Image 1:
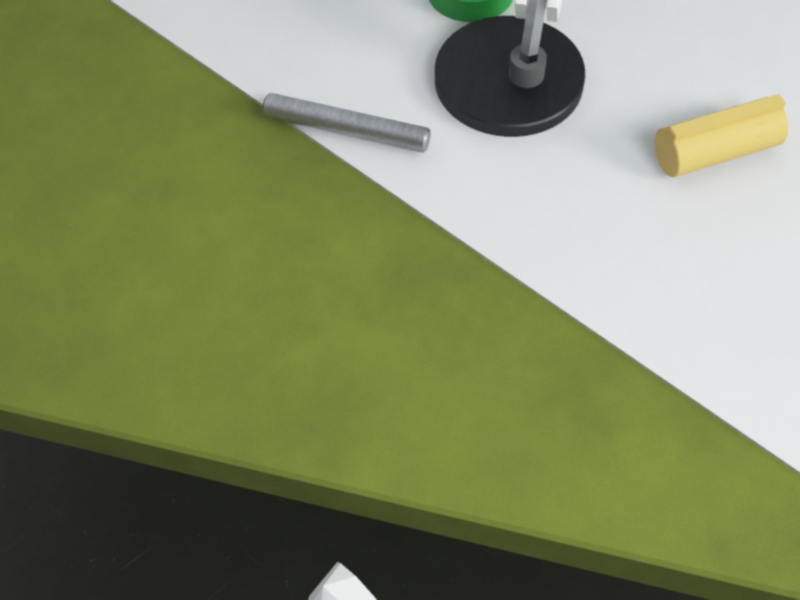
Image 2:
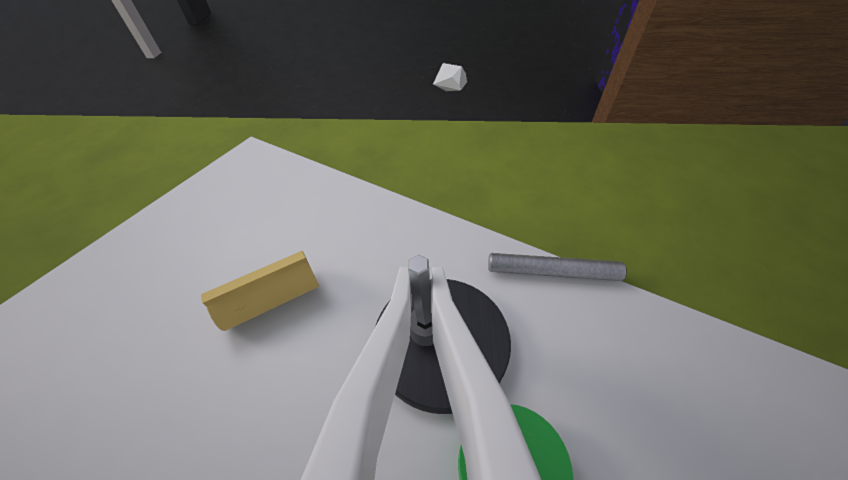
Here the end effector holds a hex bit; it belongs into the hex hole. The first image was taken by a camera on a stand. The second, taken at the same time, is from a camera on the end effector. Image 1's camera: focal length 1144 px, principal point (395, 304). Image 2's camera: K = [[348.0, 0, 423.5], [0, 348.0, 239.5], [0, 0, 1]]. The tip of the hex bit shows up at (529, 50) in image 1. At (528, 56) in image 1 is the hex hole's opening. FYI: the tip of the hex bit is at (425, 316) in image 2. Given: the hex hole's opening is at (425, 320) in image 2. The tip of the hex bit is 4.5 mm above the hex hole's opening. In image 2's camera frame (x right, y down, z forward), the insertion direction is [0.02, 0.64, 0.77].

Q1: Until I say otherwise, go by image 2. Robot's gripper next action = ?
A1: Tilt the hex bit's back end 2 degrees to the right and 2 degrees further from the camera, pivoting on its lower end. Then slide it straight in.
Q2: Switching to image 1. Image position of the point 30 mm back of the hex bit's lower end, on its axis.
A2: (537, 3)
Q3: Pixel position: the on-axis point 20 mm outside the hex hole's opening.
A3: (531, 27)
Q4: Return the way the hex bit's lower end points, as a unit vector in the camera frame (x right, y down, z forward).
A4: [-0.03, 0.56, 0.83]
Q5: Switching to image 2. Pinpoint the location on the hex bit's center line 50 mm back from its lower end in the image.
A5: (418, 265)
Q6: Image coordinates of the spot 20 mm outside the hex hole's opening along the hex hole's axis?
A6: (424, 302)
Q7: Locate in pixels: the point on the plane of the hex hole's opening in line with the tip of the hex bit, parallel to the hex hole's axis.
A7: (425, 320)
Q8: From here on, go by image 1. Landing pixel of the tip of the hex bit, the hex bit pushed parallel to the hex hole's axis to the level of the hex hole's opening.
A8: (528, 56)
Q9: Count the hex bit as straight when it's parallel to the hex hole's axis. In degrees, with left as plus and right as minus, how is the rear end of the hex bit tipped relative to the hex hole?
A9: -2°
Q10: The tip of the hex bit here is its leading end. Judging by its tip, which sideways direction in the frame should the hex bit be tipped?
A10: Right
